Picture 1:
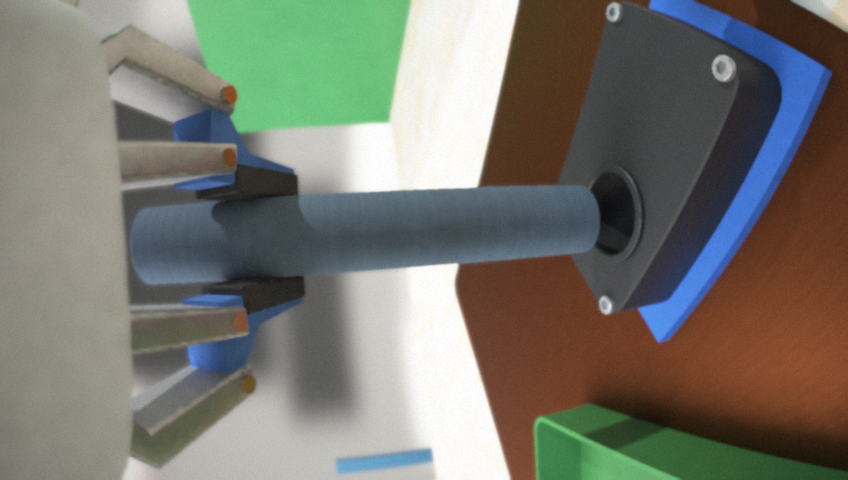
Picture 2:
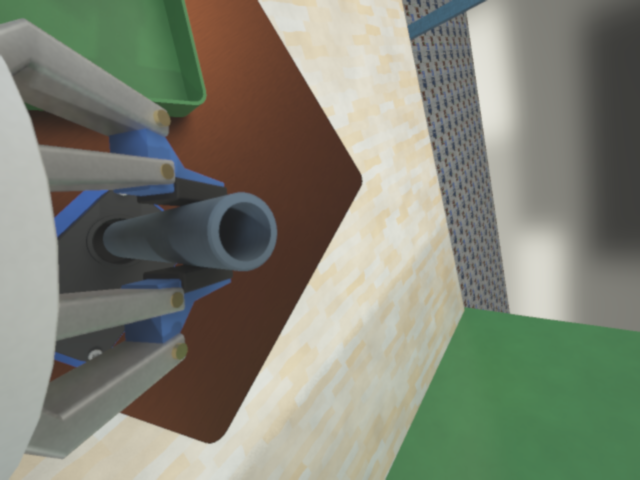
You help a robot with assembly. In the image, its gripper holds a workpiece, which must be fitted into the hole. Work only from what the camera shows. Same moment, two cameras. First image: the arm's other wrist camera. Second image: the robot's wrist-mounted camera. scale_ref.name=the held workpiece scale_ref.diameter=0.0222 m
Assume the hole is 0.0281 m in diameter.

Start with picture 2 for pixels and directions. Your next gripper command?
It's lined up and straight, so guide it straight in.
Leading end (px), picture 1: (579, 218)
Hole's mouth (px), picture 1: (607, 213)
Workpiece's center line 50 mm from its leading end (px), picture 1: (433, 227)
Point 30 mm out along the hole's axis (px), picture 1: (532, 217)
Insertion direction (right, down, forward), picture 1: [0.98, -0.07, 0.21]
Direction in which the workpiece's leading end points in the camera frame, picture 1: [0.98, -0.07, 0.21]
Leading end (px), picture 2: (125, 238)
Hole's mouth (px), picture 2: (121, 241)
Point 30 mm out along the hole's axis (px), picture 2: (134, 240)
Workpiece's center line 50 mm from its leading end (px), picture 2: (151, 237)
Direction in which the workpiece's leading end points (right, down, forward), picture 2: [-0.72, 0.02, 0.69]
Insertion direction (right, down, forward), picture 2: [-0.72, 0.02, 0.69]
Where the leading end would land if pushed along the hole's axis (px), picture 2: (120, 239)
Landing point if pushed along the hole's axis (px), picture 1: (608, 217)
